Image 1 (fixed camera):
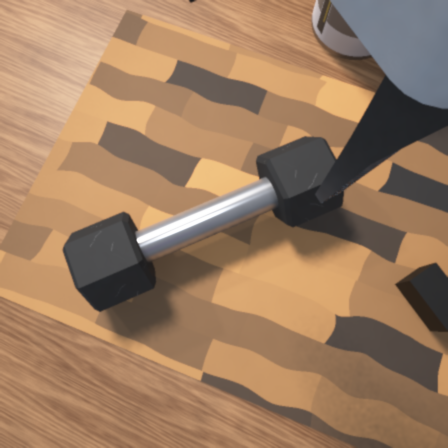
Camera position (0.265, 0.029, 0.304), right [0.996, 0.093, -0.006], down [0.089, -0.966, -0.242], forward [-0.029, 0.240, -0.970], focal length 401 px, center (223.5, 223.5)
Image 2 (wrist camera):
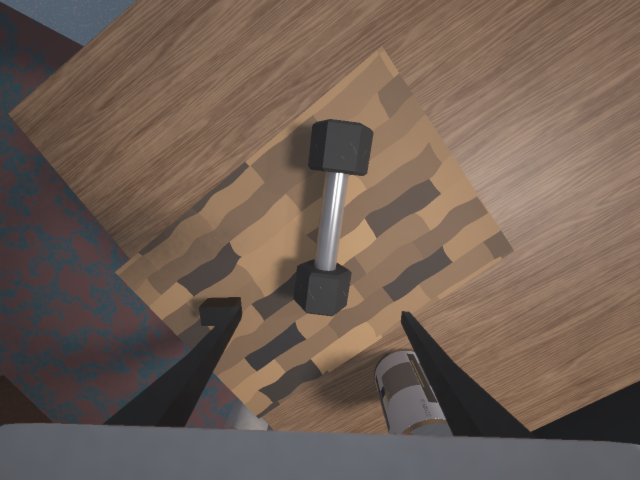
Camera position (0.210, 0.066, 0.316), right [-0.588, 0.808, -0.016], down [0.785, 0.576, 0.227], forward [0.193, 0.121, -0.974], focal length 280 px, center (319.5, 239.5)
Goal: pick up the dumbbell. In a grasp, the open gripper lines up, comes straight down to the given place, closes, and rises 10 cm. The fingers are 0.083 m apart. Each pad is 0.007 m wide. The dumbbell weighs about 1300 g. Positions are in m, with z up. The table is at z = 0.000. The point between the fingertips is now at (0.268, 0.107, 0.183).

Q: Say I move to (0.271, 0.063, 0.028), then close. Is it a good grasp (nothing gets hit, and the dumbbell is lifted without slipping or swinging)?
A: No

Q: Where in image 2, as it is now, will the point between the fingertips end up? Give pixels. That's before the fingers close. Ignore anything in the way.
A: (287, 221)

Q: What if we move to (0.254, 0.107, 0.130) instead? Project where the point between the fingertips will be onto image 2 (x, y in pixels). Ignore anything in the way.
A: (333, 263)

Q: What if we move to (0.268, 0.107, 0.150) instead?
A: (321, 288)
